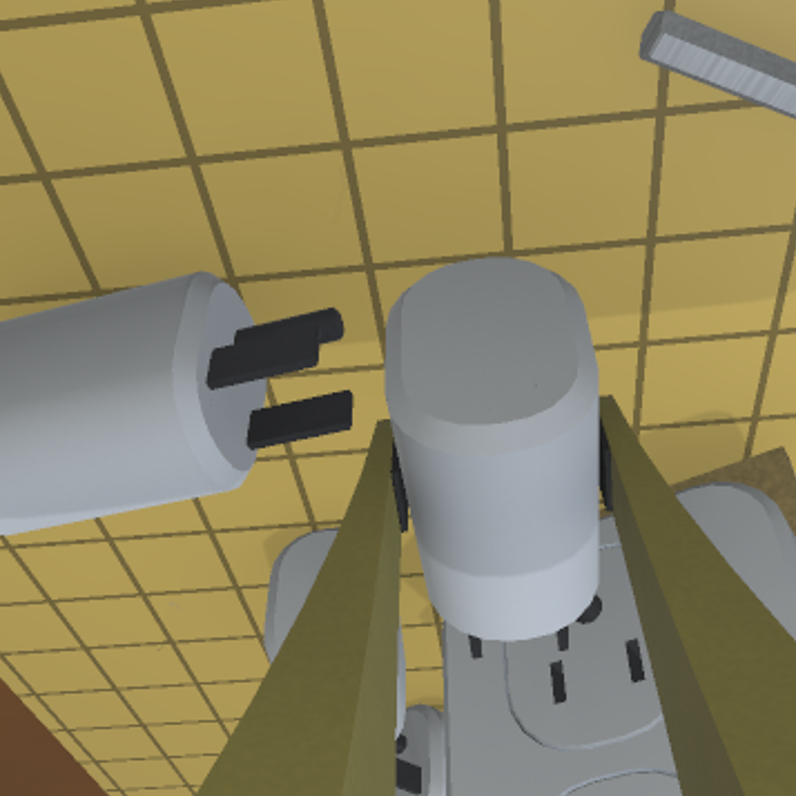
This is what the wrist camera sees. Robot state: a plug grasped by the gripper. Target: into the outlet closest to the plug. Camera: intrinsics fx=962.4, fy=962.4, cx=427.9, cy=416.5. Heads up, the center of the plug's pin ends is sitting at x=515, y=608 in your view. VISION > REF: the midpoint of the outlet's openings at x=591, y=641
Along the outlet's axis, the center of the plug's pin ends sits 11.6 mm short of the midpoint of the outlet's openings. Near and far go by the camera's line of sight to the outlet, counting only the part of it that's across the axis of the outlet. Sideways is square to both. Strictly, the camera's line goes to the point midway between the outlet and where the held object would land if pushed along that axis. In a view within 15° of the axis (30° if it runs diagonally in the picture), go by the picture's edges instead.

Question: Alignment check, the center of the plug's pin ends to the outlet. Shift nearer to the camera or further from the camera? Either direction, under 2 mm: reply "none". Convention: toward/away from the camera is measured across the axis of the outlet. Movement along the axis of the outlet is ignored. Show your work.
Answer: Tip at x=515, y=608, outlet at x=591, y=641
Gap along the axis ≈ 11.6 mm
Pushed straight in, it lands at x=548, y=640
Its miss has a component of 31.4 px further from the camera
Scale that way ≈ 5.34 px/mm
Offset = 31.4 / 5.34 = 5.9 mm
So: Nearer
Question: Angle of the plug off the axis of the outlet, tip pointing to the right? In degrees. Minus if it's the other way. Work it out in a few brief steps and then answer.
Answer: Tip at x=515, y=608
50 mm back along its center line: x=489, y=365
If it were straight, that would be at x=324, y=422
The difference has a component of 155.0 px to the right
At about 8.45 px/mm, that's 155.0 / 8.45 = 18.3 mm
Its back end leans asin(18.3 / 50) = 21° that way, so its tip points to the left
So: -21
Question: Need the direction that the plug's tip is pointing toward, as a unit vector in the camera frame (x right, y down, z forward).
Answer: [0.12, 0.71, 0.70]
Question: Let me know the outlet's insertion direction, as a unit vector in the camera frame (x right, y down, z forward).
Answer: [0.52, 0.57, 0.64]
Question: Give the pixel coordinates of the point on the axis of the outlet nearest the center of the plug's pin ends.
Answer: x=559, y=608
